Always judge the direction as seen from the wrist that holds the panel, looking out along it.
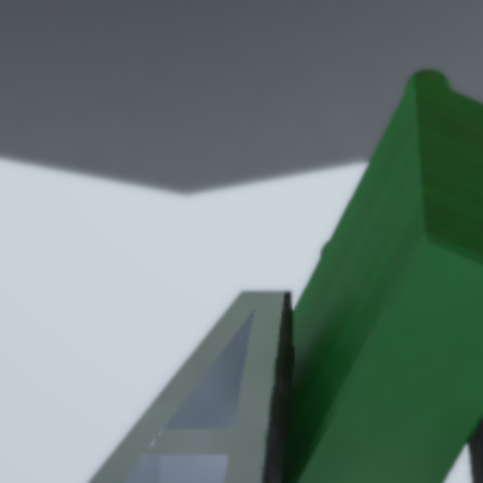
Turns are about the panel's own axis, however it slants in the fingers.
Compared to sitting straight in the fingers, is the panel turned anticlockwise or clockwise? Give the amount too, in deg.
clockwise, 25.1 deg
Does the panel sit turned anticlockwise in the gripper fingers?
no
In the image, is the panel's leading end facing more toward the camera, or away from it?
away
